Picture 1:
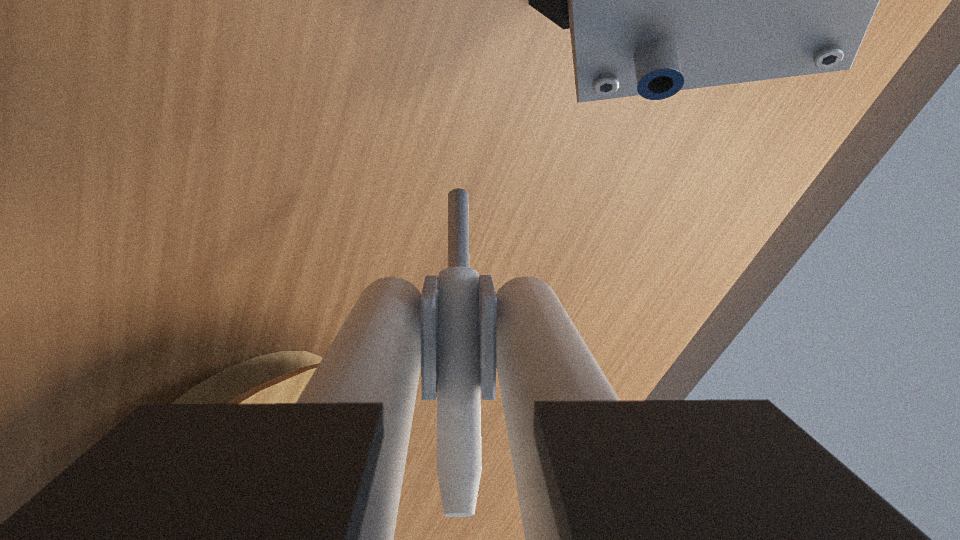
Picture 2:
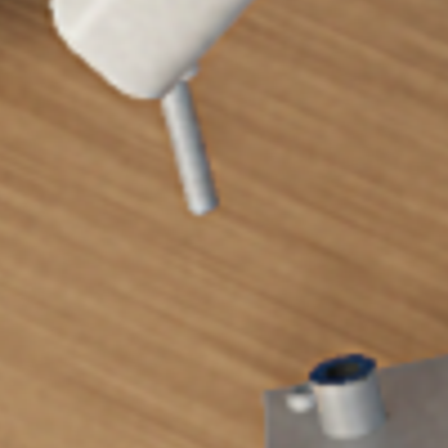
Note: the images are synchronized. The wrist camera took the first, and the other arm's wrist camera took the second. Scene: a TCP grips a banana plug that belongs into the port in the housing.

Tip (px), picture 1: (458, 192)
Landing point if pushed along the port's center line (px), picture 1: (458, 157)
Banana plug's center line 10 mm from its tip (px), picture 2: (186, 135)
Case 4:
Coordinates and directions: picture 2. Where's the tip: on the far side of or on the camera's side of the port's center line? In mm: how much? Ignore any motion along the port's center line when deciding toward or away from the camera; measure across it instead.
40 mm to the far side
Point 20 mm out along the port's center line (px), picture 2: (304, 211)
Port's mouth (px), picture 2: (342, 370)
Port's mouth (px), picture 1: (660, 84)
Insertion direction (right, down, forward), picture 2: [0.15, 0.82, 0.55]
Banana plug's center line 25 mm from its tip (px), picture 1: (458, 310)
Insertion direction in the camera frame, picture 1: [-0.02, -0.90, 0.44]
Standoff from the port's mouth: 8 mm
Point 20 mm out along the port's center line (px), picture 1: (676, 181)
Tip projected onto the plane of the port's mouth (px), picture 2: (220, 268)
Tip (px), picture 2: (205, 210)
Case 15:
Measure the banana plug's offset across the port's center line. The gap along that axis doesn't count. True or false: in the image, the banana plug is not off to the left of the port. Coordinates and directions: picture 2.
False
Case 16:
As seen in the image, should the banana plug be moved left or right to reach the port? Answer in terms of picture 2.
Right
